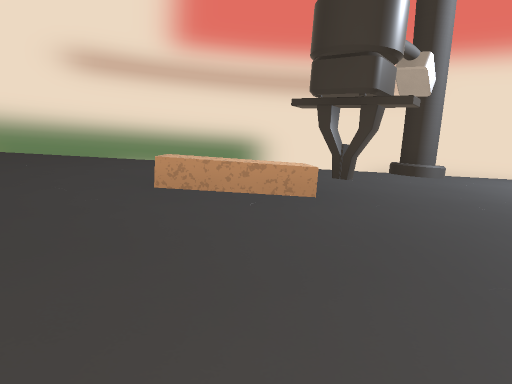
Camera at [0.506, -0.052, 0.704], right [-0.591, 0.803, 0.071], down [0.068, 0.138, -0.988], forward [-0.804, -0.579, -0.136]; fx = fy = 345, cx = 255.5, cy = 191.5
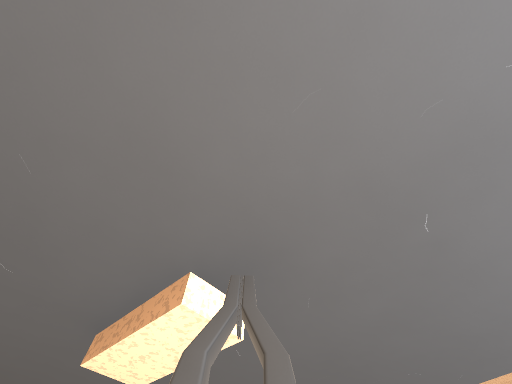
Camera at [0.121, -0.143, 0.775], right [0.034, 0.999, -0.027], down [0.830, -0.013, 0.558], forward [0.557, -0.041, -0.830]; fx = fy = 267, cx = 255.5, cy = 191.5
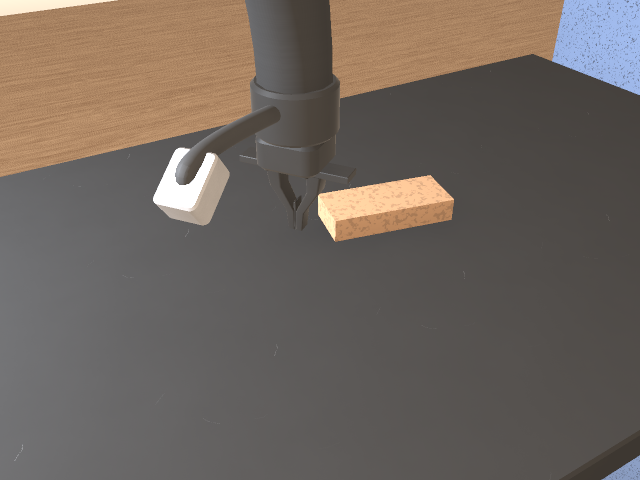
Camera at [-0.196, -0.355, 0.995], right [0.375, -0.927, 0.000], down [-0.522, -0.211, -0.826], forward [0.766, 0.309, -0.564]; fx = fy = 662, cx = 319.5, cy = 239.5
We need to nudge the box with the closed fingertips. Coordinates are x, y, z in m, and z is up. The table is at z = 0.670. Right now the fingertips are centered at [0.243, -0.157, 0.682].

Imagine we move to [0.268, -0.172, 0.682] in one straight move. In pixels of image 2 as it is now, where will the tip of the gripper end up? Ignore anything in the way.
[220, 309]

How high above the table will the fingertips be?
0.012 m

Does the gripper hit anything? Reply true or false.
true

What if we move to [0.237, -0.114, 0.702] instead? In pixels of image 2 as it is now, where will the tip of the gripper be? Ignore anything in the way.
[331, 310]

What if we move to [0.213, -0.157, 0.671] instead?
[240, 227]
